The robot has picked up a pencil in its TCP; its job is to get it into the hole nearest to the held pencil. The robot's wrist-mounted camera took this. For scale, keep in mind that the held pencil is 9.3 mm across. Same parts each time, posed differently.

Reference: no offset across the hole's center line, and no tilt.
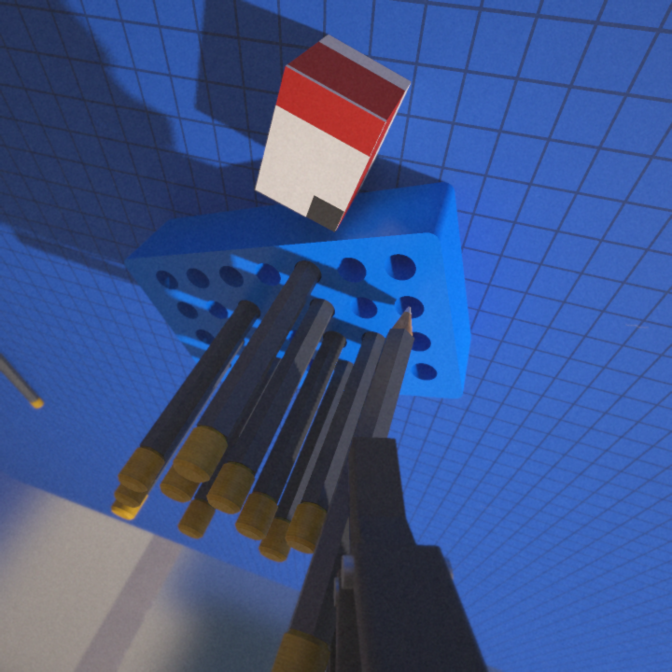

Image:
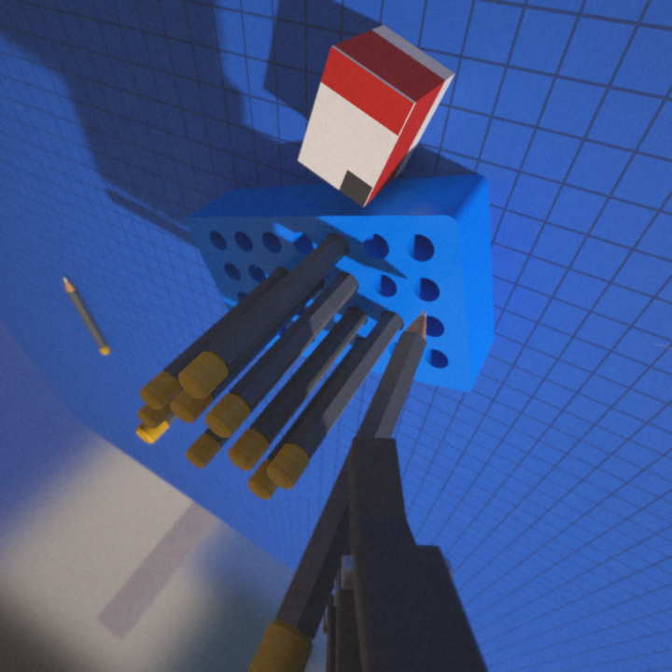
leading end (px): (424, 311)
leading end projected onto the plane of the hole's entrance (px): (436, 294)
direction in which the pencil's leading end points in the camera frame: [0.39, -0.67, 0.63]

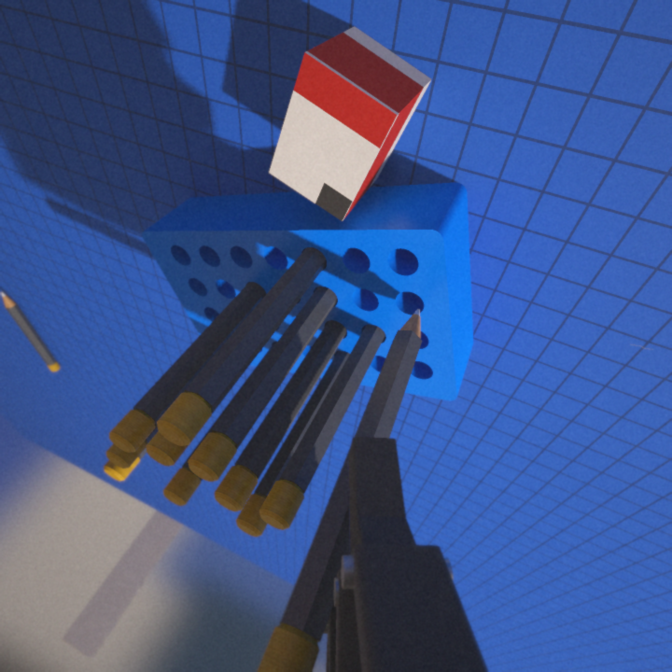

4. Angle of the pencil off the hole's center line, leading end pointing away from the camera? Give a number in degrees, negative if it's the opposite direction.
0
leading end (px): (418, 310)
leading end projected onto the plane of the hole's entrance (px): (420, 307)
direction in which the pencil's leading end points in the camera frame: [0.36, -0.68, 0.63]

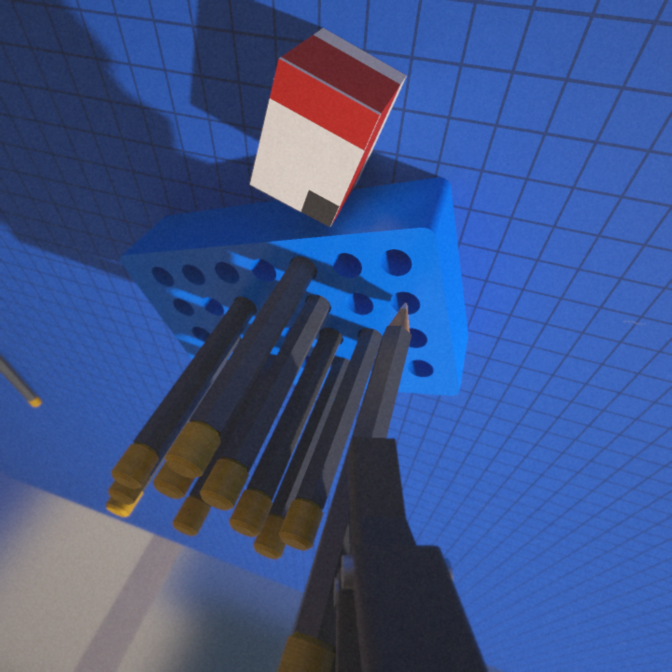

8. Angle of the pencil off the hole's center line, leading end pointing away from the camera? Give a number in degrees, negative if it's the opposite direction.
-1
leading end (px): (405, 303)
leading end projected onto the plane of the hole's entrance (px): (405, 303)
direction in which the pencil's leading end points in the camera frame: [0.29, -0.72, 0.64]

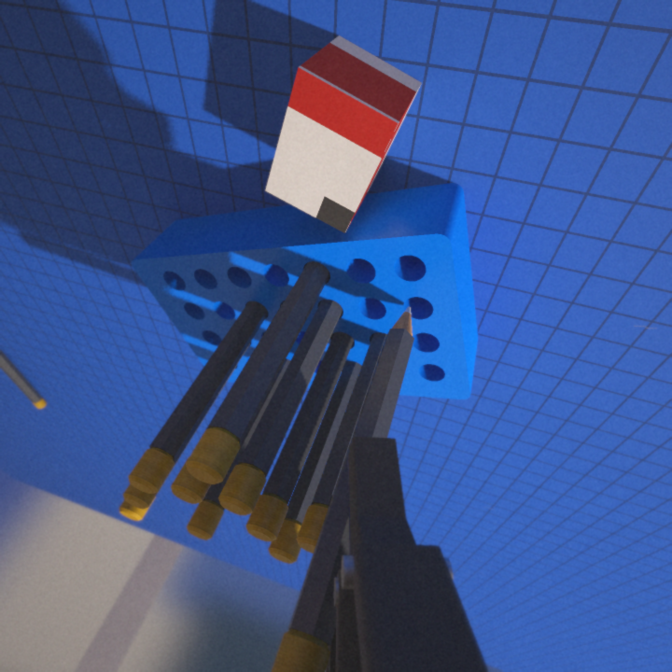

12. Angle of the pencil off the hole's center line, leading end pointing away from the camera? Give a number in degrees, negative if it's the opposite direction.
0
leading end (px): (409, 307)
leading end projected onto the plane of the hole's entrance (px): (409, 306)
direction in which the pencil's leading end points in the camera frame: [0.31, -0.70, 0.65]

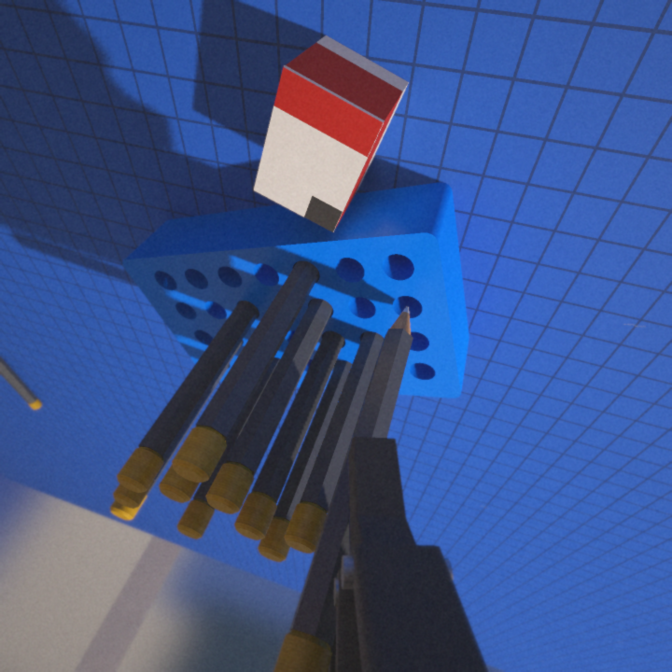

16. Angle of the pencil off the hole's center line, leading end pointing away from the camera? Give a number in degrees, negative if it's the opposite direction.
0
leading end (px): (407, 307)
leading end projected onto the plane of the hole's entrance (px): (407, 306)
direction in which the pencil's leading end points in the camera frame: [0.30, -0.70, 0.65]

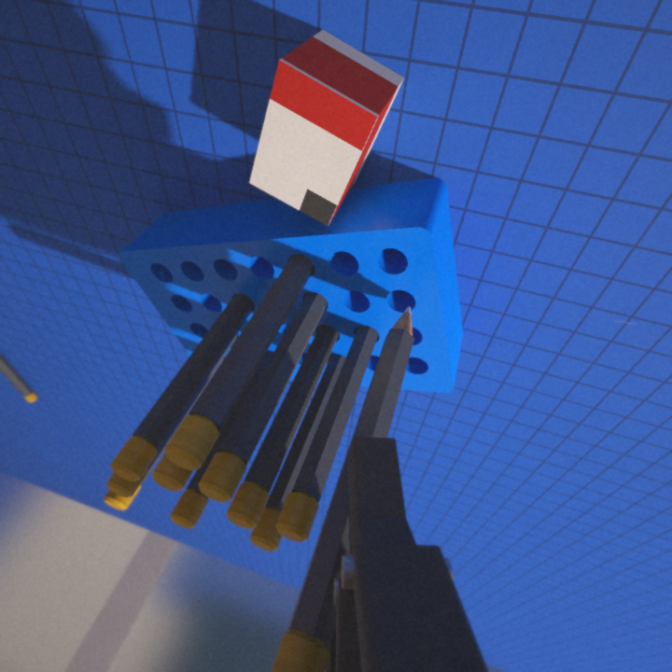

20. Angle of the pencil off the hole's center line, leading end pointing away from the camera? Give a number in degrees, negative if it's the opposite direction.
0
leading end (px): (409, 307)
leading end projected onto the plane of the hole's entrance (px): (410, 303)
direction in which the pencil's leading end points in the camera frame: [0.31, -0.70, 0.65]

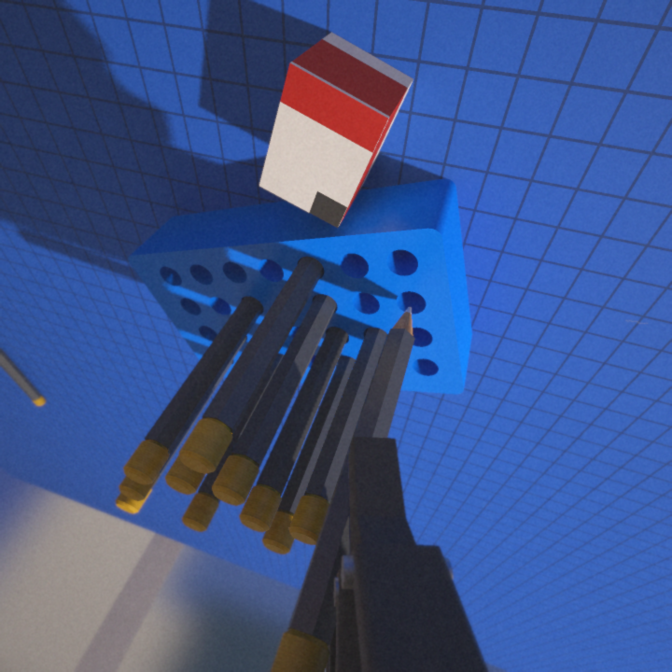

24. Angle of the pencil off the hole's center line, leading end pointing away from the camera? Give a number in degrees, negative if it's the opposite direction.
0
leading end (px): (409, 307)
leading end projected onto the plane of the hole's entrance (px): (411, 303)
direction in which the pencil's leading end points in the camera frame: [0.31, -0.70, 0.64]
